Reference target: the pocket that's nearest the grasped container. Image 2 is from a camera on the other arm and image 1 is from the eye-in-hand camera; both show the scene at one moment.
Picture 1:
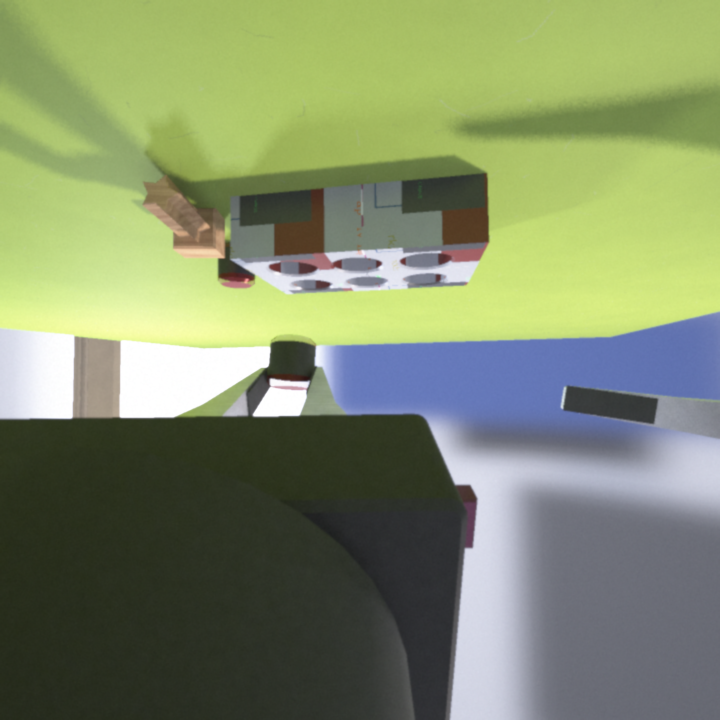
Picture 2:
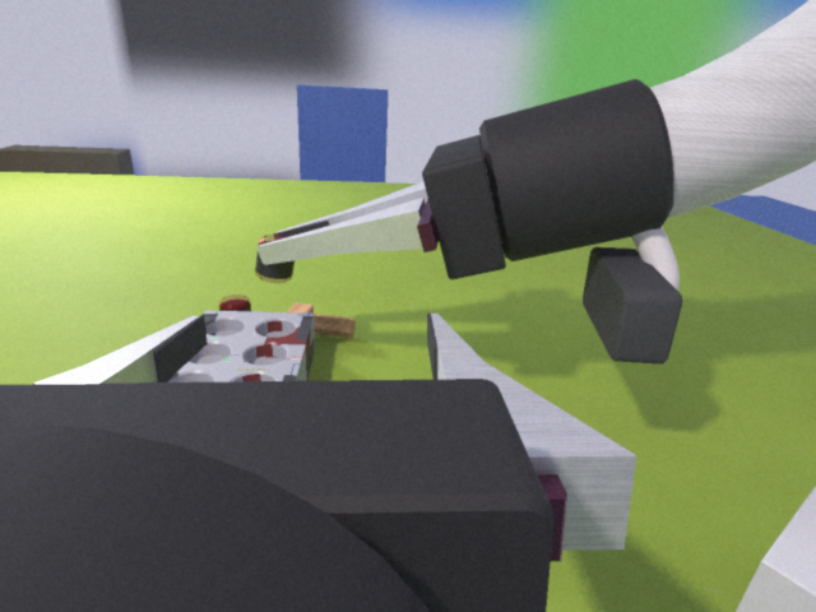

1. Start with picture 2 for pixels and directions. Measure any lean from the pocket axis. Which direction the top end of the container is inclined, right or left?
It is inclined to the right.
